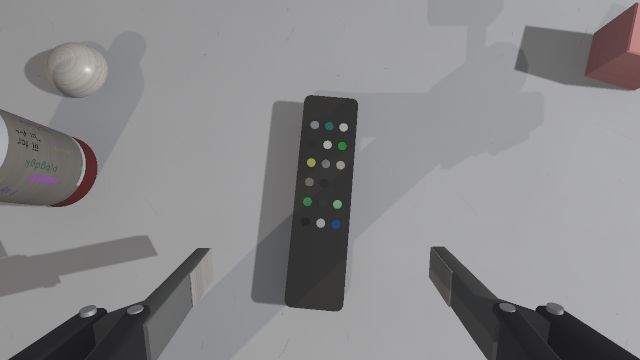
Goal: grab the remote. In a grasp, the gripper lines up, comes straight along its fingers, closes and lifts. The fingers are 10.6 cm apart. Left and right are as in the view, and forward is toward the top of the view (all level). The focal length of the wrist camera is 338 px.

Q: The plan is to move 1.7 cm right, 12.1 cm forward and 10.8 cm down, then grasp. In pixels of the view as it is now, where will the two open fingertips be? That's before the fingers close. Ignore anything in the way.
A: [278, 106] and [402, 106]

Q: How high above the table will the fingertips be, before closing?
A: 1.1 cm

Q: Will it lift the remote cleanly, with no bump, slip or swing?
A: Yes.
